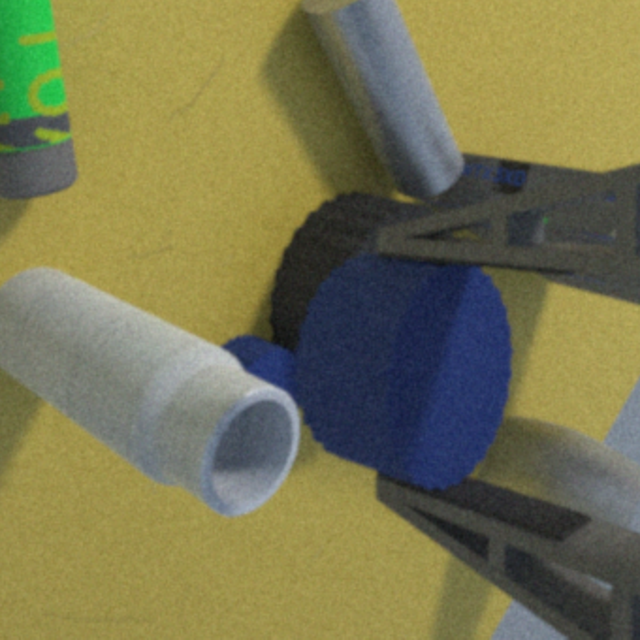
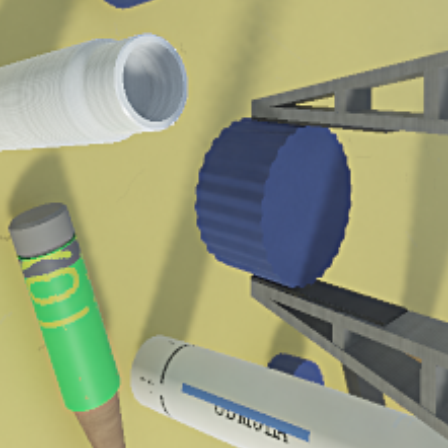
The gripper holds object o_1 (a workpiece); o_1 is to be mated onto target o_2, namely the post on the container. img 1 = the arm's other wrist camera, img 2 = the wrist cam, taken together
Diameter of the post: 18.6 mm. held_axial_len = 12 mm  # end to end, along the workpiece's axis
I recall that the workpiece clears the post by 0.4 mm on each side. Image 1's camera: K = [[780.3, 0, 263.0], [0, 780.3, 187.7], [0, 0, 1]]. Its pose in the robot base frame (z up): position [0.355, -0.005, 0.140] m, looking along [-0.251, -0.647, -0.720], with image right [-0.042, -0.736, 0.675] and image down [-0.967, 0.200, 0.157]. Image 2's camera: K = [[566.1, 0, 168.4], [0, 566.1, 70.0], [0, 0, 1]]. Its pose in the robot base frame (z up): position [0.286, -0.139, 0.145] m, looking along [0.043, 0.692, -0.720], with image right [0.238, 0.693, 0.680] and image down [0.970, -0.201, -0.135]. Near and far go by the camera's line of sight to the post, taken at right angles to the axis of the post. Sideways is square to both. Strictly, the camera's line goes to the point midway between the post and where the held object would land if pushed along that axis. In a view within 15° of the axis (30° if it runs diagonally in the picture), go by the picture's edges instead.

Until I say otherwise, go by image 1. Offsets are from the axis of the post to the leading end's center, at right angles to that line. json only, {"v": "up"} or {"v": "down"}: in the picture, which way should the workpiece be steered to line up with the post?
{"v": "down"}
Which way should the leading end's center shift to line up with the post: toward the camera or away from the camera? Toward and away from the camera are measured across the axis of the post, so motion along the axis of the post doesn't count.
Away
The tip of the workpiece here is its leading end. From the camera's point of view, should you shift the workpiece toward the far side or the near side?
The far side
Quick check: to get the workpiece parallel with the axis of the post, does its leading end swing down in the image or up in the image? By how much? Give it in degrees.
7° up
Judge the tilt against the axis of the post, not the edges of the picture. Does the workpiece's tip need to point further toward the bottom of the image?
No
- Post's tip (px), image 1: [254, 452]
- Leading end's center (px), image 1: [365, 354]
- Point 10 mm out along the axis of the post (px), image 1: [305, 483]
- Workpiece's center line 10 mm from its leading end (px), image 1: [437, 370]
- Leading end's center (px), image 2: [245, 190]
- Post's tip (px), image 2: [154, 81]
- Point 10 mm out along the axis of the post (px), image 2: [192, 74]
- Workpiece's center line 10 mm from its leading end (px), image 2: [297, 201]
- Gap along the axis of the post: 18.2 mm
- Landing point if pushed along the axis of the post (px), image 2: [170, 188]
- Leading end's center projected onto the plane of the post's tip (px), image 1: [262, 312]
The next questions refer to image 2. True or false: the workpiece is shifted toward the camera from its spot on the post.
False
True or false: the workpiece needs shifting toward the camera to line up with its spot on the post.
True
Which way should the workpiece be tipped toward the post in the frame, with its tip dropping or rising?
dropping
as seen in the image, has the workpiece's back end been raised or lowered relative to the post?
it's been lowered.
